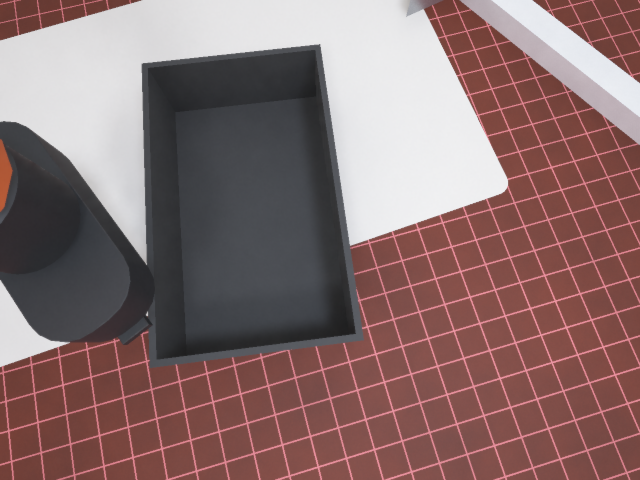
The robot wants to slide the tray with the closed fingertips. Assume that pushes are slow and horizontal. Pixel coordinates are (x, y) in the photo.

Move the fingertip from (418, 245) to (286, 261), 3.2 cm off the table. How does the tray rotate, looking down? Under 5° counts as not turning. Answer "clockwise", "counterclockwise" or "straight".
clockwise
